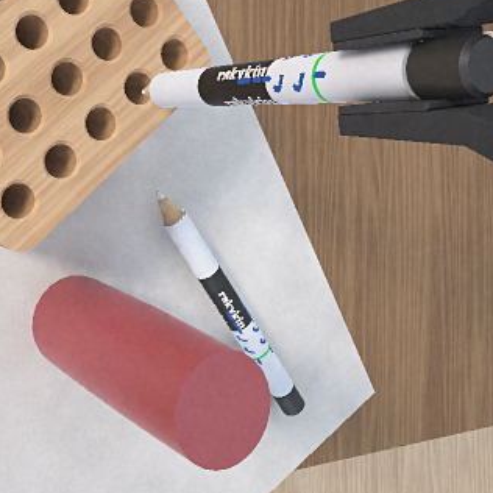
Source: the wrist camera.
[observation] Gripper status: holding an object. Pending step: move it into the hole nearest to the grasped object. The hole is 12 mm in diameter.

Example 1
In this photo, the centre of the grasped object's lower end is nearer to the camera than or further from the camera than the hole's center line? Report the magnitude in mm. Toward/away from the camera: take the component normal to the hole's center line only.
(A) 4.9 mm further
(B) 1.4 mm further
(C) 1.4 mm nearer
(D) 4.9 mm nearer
C

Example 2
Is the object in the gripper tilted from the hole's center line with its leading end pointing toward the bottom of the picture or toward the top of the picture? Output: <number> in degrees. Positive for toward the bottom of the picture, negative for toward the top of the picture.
-1.2

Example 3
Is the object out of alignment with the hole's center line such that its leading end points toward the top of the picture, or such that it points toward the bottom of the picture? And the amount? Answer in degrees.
1.2 degrees up

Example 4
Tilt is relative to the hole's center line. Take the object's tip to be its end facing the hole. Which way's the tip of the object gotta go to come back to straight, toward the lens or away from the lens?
Toward

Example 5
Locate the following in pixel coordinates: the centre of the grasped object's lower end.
x=143, y=91

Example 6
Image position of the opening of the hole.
x=140, y=88

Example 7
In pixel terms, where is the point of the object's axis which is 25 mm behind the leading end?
x=178, y=89

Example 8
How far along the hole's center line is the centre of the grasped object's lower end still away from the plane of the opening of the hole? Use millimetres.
4.0 mm

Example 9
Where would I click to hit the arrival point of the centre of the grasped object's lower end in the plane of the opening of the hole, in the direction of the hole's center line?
x=137, y=92

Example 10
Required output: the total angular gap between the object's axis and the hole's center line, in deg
3.5
